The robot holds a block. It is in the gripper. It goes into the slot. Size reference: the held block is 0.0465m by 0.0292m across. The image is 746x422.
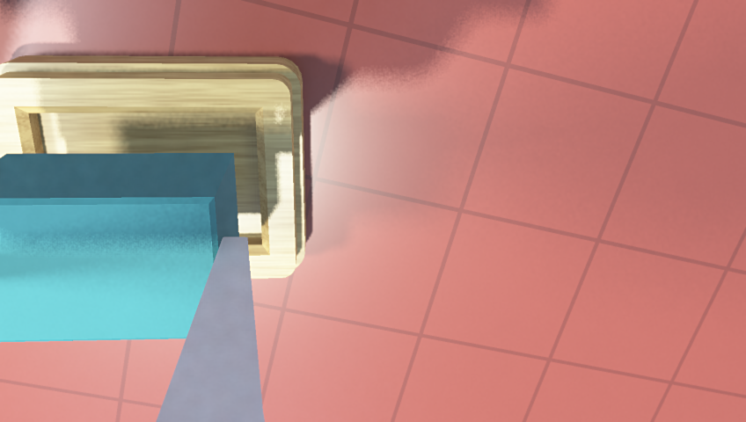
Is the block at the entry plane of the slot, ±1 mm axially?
no
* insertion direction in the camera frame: [-0.06, -0.38, 0.92]
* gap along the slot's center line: 14.0 mm
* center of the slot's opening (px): (148, 185)
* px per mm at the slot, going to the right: 4.3
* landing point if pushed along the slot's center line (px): (146, 192)
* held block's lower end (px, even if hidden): (130, 215)
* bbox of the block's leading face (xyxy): [13, 155, 238, 273]
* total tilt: 0 degrees
